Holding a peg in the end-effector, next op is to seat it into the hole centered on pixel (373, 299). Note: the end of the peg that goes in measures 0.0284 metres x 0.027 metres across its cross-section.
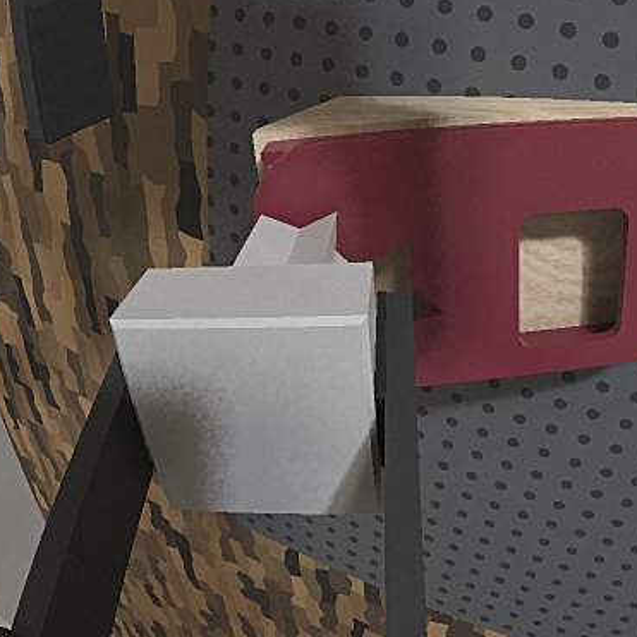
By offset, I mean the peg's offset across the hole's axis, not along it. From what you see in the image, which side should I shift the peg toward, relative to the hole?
The right
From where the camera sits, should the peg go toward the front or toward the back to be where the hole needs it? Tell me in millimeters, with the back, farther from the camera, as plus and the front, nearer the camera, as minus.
+11.0 mm
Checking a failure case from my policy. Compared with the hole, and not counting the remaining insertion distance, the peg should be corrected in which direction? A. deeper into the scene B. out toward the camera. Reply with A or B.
A
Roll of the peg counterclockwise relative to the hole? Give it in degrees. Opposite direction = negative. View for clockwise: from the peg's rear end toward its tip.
-2
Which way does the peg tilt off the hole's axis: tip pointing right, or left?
Right
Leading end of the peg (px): (303, 261)
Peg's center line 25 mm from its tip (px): (286, 313)
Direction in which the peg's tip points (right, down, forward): [-0.06, -0.40, 0.92]
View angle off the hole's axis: 27°
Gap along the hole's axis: 6.0 mm
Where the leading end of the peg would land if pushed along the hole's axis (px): (305, 251)
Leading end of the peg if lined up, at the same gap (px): (373, 310)
